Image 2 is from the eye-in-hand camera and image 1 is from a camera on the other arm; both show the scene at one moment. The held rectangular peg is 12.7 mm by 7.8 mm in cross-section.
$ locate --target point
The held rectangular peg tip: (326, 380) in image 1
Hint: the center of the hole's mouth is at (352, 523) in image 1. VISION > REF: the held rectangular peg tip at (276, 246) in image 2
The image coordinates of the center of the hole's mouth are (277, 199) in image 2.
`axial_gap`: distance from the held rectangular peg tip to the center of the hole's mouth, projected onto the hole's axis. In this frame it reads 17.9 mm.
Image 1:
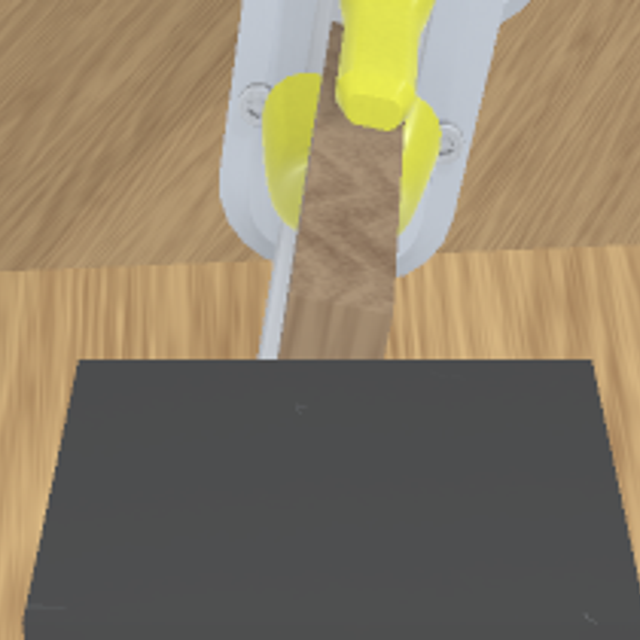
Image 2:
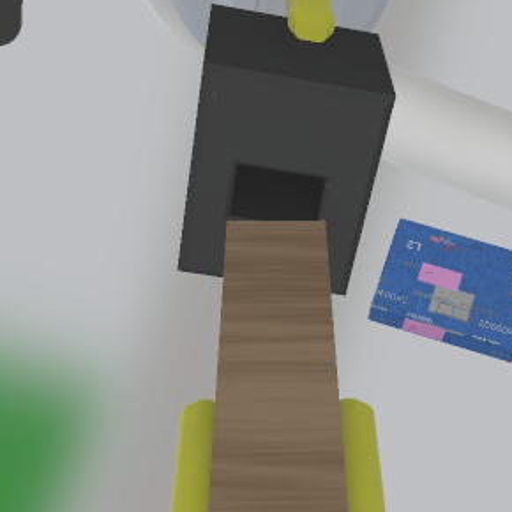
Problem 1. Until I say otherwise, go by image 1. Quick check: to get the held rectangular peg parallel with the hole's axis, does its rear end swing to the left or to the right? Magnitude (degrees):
Left, 3°
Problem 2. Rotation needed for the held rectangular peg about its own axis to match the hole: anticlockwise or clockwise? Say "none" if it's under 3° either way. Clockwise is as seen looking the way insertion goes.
Clockwise
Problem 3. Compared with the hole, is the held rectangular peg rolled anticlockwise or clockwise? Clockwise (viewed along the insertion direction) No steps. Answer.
Anticlockwise
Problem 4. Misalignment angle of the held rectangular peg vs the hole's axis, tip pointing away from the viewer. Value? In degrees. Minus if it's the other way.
0
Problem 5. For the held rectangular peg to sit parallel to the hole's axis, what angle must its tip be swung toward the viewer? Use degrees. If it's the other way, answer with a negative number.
0
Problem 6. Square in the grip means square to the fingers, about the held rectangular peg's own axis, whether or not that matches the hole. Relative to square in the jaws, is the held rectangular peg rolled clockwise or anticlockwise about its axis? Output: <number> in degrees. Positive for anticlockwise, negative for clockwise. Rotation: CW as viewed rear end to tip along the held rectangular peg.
0
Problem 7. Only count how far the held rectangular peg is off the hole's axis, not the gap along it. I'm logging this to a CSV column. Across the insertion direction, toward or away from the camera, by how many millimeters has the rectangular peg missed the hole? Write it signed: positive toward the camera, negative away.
0.7
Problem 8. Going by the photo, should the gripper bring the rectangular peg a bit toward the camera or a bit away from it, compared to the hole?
A bit away from the camera, 0.7 mm.
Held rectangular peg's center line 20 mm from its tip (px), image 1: (340, 259)
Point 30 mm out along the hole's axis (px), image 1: (349, 311)
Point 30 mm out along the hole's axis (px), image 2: (280, 308)
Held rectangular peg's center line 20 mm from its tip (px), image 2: (276, 337)
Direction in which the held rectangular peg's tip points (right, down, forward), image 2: [-0.01, -0.68, 0.74]
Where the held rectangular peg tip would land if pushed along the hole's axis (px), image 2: (275, 187)
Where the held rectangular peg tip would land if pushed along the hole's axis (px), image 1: (325, 514)
